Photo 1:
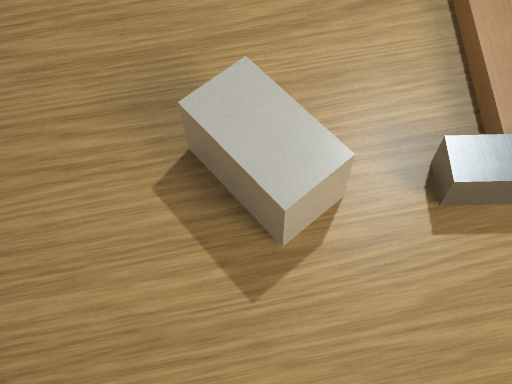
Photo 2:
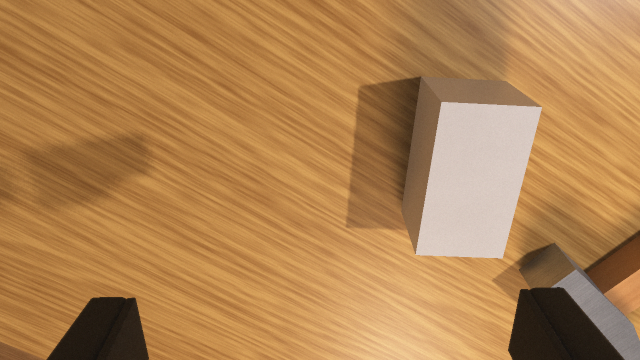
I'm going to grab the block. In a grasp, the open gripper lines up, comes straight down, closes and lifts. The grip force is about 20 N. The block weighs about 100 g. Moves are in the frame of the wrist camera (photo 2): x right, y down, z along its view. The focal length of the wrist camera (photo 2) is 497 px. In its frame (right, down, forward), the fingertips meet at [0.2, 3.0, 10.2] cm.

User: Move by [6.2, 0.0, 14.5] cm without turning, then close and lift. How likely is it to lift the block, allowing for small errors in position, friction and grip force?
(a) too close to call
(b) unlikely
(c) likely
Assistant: a
